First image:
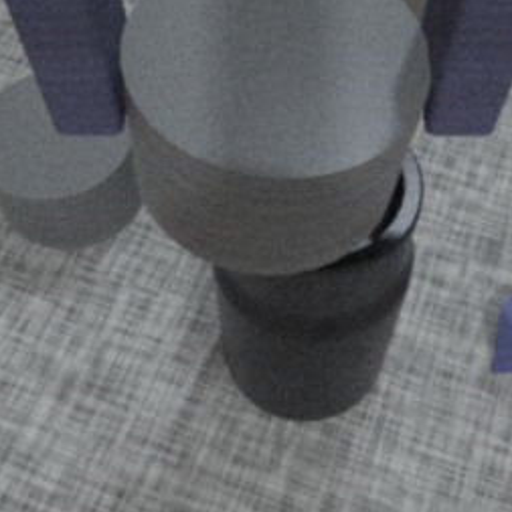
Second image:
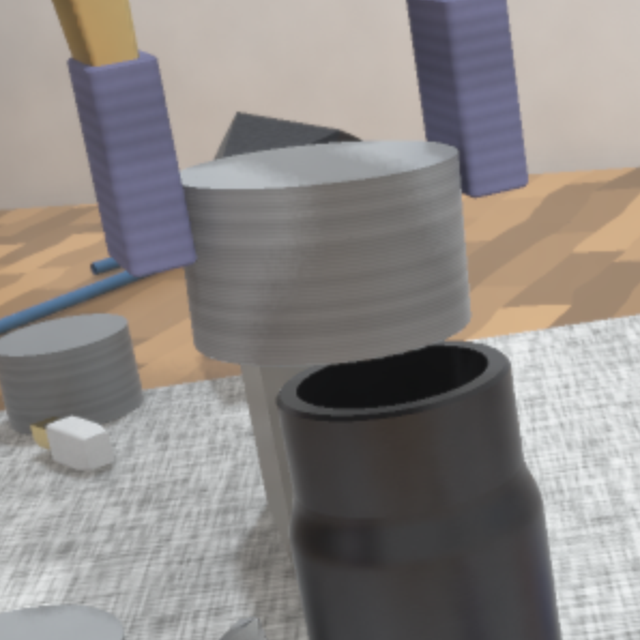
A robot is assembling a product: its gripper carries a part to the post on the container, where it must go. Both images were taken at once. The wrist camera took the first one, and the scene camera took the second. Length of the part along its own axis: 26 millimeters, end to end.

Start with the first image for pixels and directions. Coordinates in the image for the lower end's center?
(265, 162)
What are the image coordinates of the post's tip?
(318, 180)
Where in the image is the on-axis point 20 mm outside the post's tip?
(325, 107)
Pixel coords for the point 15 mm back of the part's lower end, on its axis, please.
(271, 102)
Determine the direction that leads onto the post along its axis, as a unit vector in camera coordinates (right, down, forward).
[0.01, 0.47, 0.89]
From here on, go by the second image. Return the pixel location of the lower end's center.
(332, 329)
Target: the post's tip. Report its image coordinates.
(392, 375)
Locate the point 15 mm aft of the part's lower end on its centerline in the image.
(322, 233)
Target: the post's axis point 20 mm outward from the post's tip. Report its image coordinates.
(371, 253)
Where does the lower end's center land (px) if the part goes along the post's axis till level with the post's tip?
(344, 395)
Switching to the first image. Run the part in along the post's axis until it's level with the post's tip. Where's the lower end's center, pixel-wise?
(265, 198)
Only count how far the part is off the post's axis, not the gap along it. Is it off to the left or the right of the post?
left
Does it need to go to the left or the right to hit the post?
right
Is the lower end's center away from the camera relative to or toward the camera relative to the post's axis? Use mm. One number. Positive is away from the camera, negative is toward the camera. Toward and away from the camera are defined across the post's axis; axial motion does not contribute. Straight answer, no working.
-4.2
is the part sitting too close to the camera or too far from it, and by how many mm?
too close to the camera, 4.2 mm
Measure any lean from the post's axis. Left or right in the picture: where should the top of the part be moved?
Left
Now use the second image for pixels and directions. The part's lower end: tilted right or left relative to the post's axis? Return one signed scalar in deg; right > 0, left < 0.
-4
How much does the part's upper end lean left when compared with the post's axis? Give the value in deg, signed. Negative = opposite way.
-4
